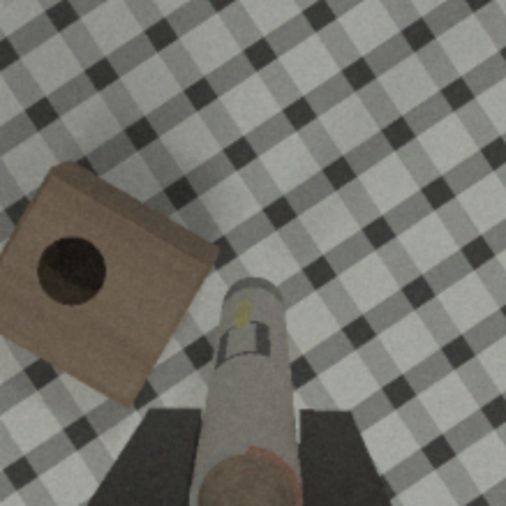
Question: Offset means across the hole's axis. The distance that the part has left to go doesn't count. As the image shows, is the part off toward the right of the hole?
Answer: Yes
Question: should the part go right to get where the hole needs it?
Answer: no
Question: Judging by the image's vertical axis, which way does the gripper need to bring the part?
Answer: Up
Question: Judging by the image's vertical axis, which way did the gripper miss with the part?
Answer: Down
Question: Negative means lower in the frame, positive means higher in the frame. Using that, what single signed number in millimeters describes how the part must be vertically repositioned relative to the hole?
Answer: +6.3 mm
